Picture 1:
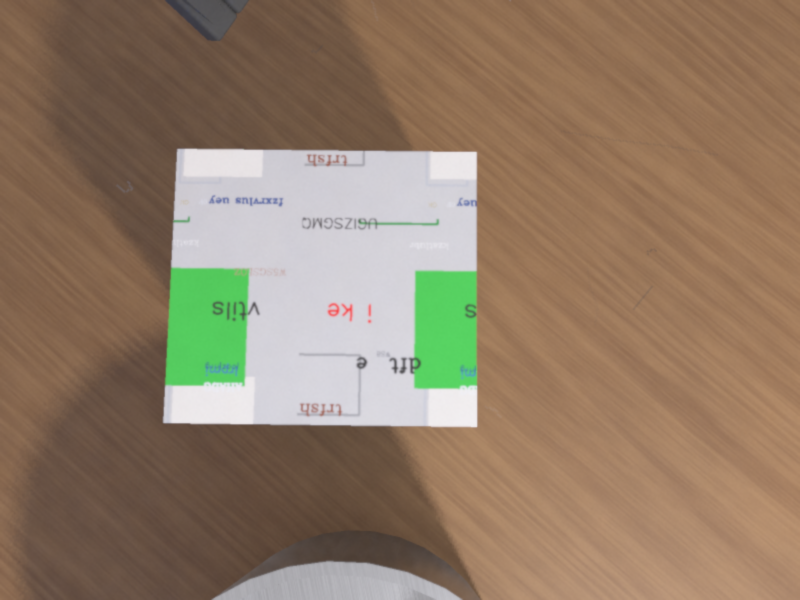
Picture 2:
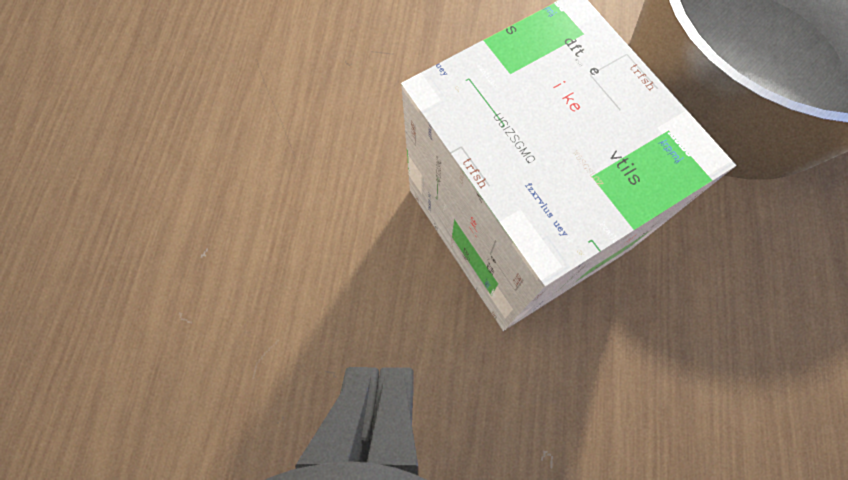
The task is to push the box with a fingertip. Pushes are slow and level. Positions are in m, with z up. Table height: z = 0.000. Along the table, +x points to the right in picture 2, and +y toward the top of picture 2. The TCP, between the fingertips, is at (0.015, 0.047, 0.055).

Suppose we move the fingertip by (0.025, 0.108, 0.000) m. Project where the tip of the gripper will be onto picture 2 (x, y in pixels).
(454, 76)

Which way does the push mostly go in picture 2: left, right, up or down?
up

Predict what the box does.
It slides, and turns clockwise by about 35° (seen from above).

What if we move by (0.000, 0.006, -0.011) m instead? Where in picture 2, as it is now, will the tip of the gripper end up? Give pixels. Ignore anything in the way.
(383, 363)

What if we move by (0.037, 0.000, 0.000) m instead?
(502, 378)
